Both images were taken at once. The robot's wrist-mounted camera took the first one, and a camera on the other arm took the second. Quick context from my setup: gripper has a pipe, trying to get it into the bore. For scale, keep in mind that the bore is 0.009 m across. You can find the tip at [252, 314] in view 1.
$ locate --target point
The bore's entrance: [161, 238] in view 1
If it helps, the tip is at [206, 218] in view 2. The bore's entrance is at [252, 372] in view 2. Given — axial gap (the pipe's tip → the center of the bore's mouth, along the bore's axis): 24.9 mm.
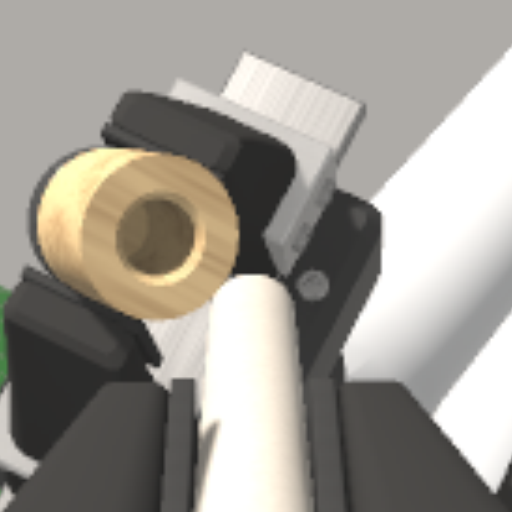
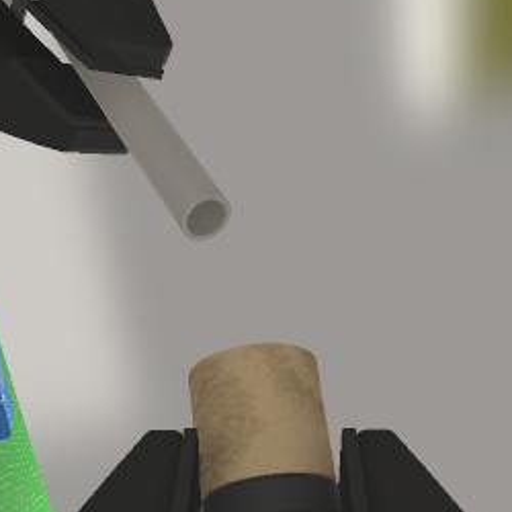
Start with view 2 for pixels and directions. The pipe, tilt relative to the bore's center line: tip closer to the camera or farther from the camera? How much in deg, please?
14° closer
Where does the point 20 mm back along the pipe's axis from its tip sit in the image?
[156, 146]
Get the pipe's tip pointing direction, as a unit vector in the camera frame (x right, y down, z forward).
[0.44, 0.73, -0.52]
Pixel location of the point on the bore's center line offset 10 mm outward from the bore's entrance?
[244, 311]
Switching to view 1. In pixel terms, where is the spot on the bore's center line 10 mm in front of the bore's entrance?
[192, 247]
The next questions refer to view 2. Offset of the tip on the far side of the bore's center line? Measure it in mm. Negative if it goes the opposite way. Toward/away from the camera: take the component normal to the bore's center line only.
-3.5
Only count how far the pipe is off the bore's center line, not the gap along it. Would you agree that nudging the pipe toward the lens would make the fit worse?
Yes
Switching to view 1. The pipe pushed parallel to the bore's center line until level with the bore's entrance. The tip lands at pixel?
[167, 283]
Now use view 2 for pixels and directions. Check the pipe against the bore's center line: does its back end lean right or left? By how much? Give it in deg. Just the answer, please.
20° left
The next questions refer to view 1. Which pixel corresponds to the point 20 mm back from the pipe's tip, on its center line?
[252, 383]
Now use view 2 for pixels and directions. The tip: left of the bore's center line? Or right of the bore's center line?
left
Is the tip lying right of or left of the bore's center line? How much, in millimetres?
3.9 mm left
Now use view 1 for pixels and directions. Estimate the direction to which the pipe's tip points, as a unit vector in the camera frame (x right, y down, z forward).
[0.02, -0.34, 0.94]
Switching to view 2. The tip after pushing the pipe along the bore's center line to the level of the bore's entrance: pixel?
[224, 365]
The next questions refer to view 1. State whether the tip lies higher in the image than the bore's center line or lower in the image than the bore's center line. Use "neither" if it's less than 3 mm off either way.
lower
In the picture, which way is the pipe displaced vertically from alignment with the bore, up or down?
Down
